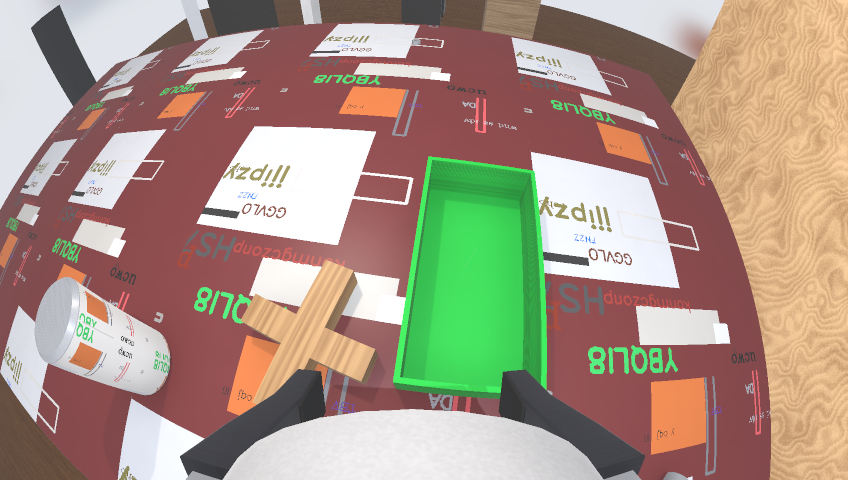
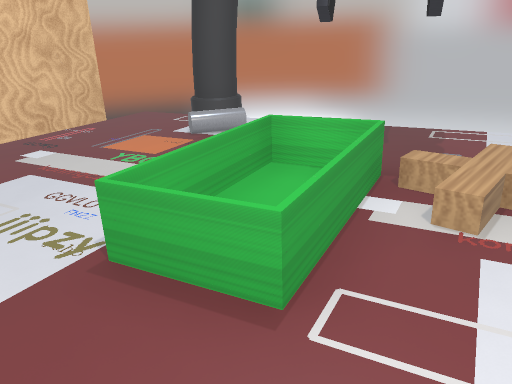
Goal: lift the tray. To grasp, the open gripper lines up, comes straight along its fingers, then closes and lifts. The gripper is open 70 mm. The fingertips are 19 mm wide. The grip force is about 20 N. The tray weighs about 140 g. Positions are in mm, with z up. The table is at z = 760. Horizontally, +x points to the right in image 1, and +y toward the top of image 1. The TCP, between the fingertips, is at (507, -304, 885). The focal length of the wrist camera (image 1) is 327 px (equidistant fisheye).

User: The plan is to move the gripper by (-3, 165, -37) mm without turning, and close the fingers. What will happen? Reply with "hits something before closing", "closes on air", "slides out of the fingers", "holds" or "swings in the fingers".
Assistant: closes on air

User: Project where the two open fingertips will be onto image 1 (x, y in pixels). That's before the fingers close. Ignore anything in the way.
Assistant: (364, 156) and (459, 157)
